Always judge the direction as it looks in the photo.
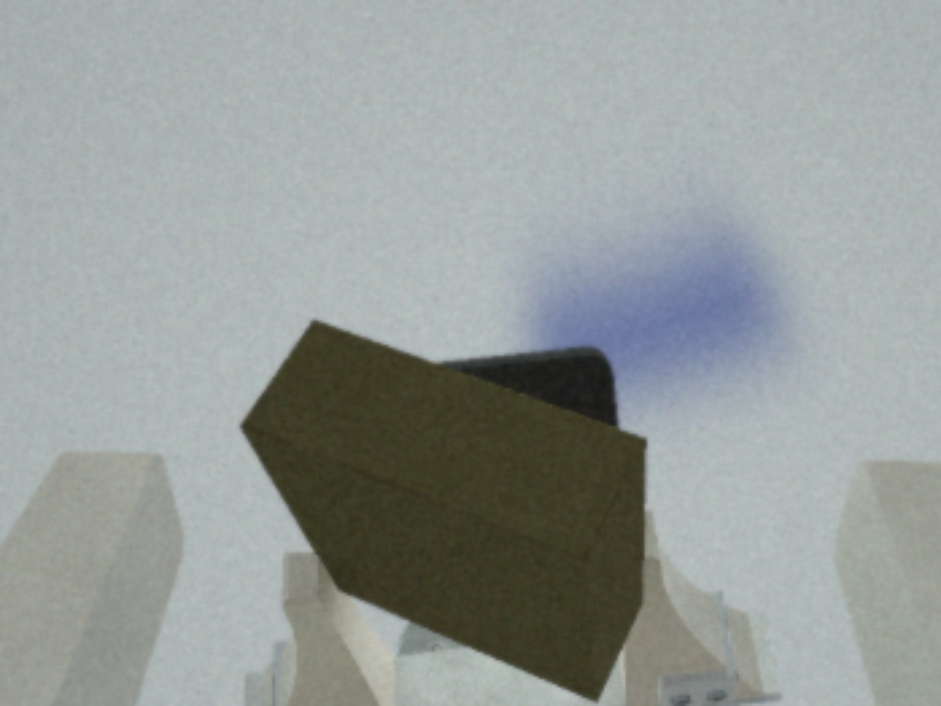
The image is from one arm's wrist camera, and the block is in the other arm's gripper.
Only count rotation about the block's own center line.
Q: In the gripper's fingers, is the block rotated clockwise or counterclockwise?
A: clockwise

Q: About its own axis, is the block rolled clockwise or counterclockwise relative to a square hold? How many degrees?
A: clockwise, 31°
